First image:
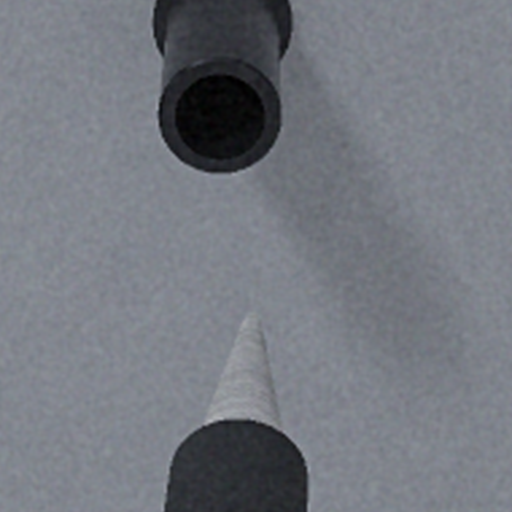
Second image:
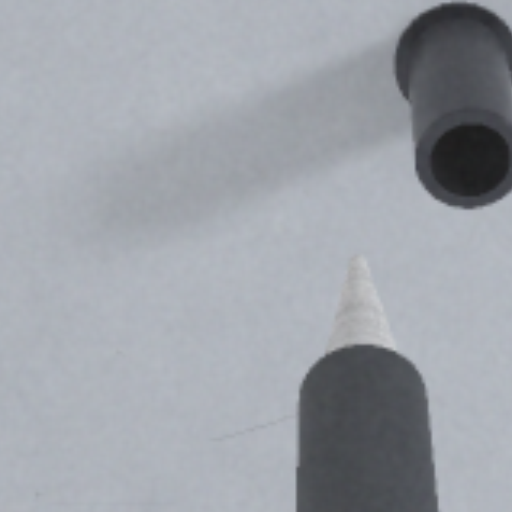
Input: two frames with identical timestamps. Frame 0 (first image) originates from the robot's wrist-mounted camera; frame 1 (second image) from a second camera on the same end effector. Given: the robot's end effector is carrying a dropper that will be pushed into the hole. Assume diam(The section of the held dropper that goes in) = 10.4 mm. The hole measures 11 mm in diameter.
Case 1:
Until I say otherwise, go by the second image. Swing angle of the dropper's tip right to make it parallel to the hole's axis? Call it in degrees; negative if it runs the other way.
1
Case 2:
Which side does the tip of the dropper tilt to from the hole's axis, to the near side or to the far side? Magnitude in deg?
far side, 2°
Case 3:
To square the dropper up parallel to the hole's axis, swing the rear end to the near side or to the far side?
far side
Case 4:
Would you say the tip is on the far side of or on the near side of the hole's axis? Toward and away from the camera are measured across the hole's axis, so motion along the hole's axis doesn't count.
far side
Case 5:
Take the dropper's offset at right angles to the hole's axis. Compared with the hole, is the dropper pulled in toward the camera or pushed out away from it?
Pushed out
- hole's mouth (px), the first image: [219, 117]
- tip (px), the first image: [252, 322]
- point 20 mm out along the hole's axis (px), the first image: [218, 185]
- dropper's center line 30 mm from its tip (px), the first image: [240, 460]
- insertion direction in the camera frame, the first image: [0.02, -0.55, 0.83]
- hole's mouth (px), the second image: [470, 160]
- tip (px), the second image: [357, 262]
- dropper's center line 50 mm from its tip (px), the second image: [366, 487]
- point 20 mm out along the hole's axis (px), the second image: [480, 229]
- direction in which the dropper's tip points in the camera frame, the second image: [-0.02, -0.50, 0.86]
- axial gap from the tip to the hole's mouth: 24.1 mm
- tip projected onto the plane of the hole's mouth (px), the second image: [356, 176]
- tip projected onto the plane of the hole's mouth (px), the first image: [251, 231]
